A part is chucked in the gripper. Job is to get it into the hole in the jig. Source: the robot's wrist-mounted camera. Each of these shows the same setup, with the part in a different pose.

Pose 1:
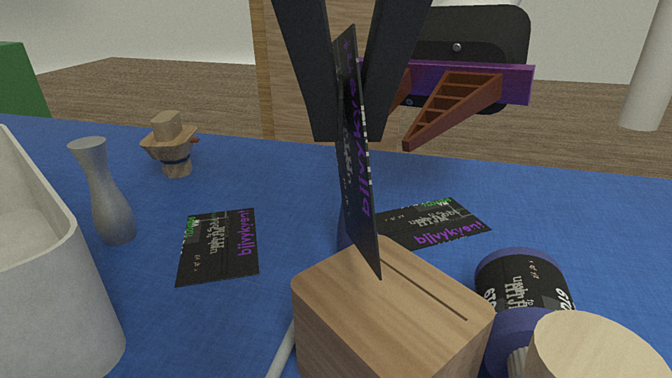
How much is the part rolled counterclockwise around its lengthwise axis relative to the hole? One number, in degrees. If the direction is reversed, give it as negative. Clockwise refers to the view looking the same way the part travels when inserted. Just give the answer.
-27
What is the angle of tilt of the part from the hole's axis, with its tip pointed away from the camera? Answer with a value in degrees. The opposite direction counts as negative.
-14
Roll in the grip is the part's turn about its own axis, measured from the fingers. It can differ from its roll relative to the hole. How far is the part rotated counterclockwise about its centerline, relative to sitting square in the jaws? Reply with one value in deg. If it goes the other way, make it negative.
12
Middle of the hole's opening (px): (412, 282)
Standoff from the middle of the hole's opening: 14.0 mm

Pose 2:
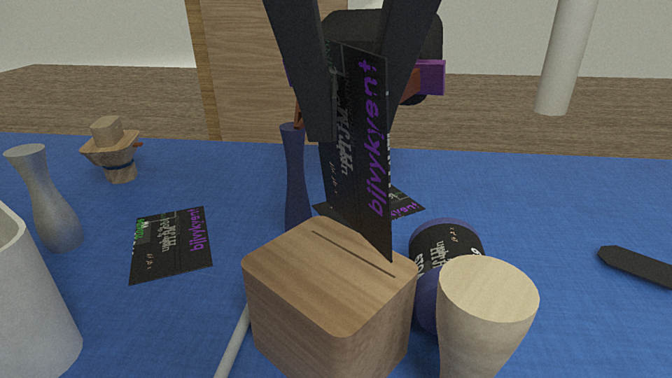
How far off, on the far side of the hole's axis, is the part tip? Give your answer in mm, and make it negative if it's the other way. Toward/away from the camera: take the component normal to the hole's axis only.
-2.3
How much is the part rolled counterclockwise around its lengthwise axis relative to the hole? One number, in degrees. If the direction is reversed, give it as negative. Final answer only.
-16
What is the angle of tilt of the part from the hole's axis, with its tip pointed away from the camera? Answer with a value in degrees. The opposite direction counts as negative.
7
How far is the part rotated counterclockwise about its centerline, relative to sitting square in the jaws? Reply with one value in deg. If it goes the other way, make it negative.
32
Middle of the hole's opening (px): (349, 252)
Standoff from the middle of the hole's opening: 15.8 mm

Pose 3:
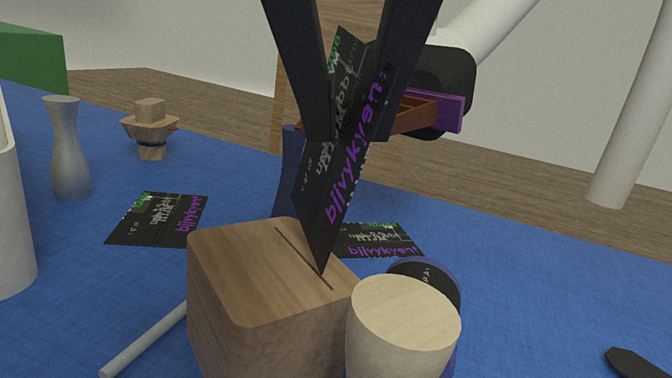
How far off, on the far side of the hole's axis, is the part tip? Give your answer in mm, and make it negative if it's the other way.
2.6
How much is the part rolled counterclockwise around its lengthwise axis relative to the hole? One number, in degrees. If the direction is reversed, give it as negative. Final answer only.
-13
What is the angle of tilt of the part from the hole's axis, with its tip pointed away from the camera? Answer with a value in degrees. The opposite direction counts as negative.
8
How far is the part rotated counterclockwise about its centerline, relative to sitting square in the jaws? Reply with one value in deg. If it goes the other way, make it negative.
20
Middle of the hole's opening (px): (300, 255)
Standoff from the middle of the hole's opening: 11.0 mm

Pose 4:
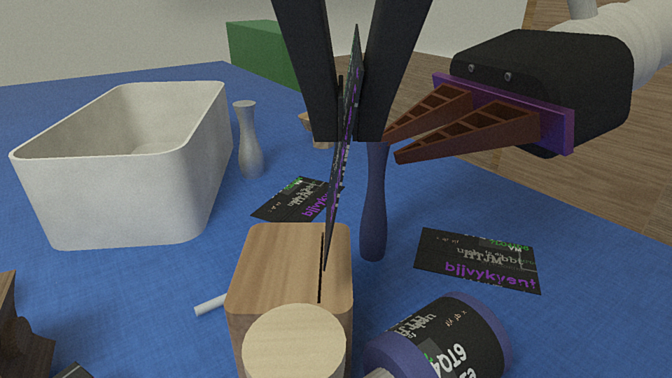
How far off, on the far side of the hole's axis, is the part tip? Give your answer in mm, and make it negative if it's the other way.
-2.7
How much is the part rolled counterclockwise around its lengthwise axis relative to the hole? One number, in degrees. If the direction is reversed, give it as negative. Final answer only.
0
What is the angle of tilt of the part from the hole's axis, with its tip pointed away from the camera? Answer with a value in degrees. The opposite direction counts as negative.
8
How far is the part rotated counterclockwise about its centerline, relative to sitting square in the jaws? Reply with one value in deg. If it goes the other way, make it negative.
-1
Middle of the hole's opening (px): (321, 263)
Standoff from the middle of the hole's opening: 24.1 mm

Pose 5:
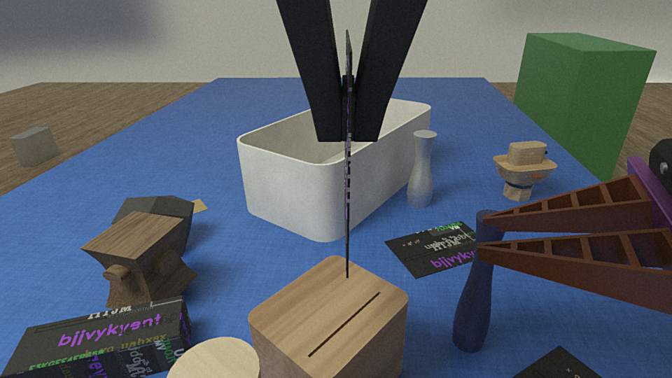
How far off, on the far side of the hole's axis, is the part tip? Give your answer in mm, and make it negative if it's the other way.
7.4
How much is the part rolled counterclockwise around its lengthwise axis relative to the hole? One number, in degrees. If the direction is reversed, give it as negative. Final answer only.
42
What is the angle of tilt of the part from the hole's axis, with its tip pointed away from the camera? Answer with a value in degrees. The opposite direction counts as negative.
1
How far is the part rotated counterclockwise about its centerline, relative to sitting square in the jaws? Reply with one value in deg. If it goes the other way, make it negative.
0
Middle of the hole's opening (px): (347, 321)
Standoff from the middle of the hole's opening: 46.0 mm

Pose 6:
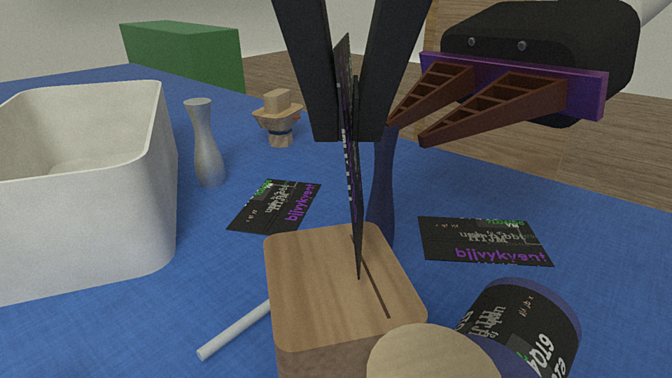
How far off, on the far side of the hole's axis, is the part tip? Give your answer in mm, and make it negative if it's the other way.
11.9
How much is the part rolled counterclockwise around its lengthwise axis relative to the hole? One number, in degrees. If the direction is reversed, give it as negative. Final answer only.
-19
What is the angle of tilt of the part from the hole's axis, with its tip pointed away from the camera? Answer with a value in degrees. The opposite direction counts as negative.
-2
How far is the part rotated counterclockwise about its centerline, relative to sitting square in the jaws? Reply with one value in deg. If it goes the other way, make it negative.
-5
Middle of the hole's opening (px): (367, 270)
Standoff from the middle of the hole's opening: 7.1 mm

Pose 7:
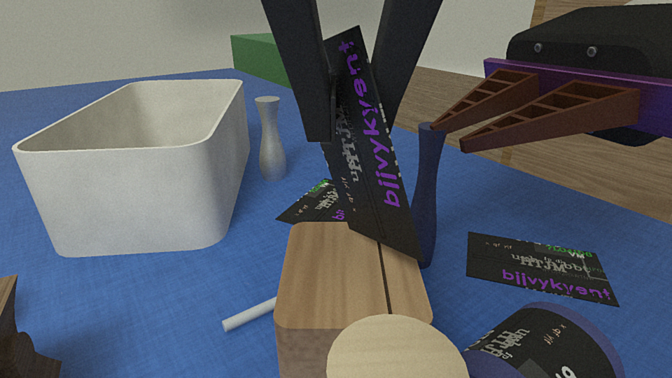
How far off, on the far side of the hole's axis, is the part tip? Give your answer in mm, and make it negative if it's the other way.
7.4
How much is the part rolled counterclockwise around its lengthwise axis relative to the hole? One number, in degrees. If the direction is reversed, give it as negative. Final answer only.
32
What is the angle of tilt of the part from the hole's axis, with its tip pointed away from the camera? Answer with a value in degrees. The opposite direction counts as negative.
-5
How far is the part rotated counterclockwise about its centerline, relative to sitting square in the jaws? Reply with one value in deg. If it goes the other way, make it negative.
31
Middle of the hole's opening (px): (382, 267)
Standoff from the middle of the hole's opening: 7.4 mm

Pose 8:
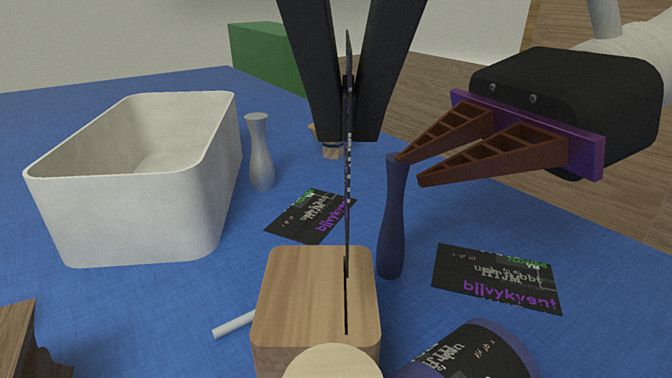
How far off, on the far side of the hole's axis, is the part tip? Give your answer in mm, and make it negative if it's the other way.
0.0
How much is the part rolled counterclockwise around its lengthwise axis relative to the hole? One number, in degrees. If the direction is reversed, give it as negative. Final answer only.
0
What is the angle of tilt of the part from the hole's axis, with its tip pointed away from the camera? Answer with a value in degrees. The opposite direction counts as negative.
0
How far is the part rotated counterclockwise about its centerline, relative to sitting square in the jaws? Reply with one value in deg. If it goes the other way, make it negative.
0
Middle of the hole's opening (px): (345, 290)
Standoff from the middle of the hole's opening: 32.9 mm
